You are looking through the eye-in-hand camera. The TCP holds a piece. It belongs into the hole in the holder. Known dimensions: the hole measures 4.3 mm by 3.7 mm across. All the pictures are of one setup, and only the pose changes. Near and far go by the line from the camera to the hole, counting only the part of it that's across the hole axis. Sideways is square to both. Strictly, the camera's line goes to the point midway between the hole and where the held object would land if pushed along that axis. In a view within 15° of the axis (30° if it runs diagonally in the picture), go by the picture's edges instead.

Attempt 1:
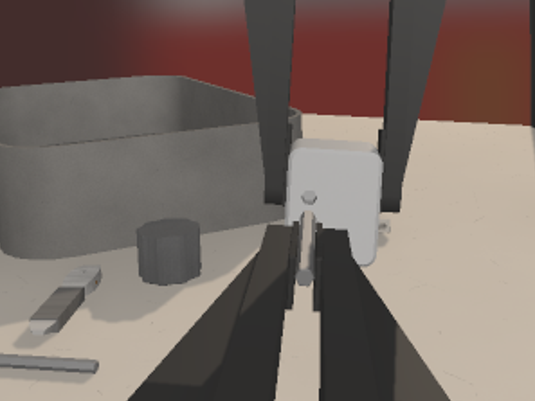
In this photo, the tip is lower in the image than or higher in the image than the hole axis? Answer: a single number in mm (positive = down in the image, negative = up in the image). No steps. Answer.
0

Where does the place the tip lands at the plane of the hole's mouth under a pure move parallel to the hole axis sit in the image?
(309,197)

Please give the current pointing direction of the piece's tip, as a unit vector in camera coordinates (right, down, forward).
[0.05, -0.08, 1.00]

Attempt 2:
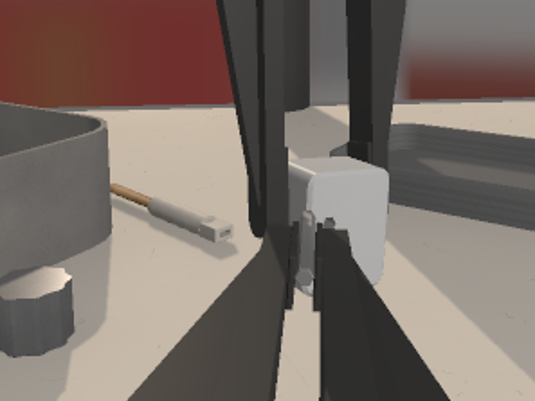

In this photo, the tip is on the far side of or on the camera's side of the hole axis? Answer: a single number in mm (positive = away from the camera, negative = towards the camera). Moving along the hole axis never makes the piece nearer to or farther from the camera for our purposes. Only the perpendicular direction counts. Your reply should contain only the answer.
-7

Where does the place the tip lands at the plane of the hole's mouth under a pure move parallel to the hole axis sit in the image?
(305,215)

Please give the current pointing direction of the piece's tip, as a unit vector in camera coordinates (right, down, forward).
[0.05, -0.08, 1.00]
